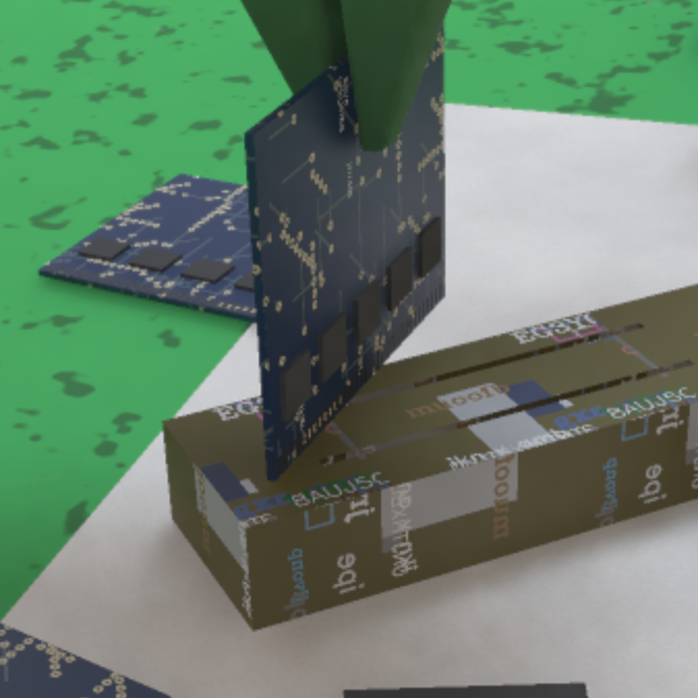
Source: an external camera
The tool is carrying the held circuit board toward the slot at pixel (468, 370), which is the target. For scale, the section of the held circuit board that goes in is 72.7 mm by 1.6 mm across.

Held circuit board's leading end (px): (363, 381)
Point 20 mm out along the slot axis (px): (468, 269)
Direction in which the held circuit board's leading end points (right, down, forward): [0.05, 0.83, 0.55]
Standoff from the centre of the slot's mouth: 0.2 mm
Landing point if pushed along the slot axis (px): (363, 382)
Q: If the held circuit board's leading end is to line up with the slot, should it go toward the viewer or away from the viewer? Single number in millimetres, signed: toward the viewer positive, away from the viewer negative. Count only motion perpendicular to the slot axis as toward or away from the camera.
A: -3.7
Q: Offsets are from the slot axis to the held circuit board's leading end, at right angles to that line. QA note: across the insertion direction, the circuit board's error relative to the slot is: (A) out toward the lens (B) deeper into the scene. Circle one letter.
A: A
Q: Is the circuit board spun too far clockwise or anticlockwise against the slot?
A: anticlockwise
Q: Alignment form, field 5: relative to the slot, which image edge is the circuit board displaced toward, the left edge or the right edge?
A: Left edge
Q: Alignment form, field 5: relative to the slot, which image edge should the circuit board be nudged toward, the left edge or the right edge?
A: Right edge
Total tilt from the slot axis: 0°
